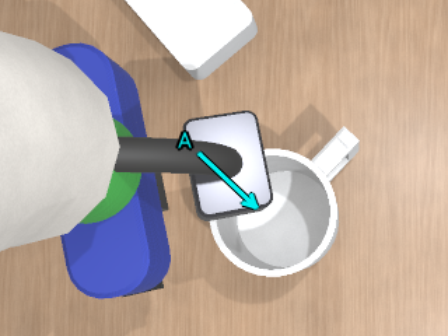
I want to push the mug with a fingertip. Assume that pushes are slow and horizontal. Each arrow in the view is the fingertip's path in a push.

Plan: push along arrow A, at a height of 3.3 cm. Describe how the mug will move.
It slides, and turns counterclockwise by about 40° (seen from above).
